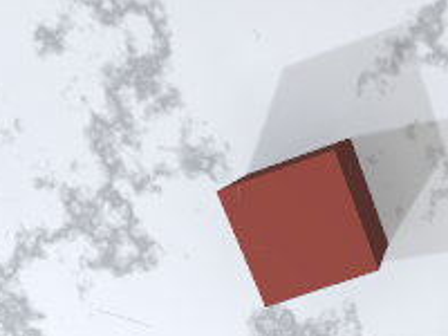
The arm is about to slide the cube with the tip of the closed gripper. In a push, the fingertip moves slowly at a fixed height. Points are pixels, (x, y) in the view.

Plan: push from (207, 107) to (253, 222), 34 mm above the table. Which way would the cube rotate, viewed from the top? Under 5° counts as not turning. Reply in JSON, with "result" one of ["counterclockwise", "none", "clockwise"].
{"result": "counterclockwise"}
